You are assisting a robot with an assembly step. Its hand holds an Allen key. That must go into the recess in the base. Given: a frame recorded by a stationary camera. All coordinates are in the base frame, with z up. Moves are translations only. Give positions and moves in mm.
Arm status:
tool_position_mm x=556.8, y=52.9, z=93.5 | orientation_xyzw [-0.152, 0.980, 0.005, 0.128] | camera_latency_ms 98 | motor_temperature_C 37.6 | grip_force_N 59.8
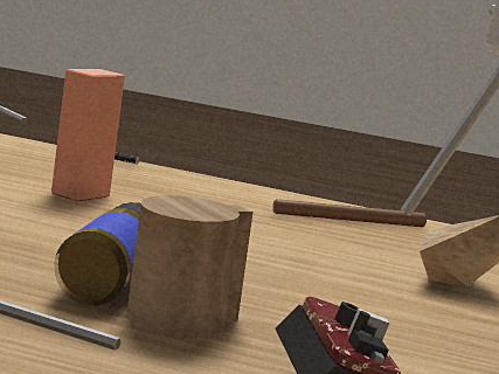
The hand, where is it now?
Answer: x=556.8, y=52.9, z=93.5

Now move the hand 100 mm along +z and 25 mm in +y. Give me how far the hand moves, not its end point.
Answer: x=0.0, y=25.0, z=100.0
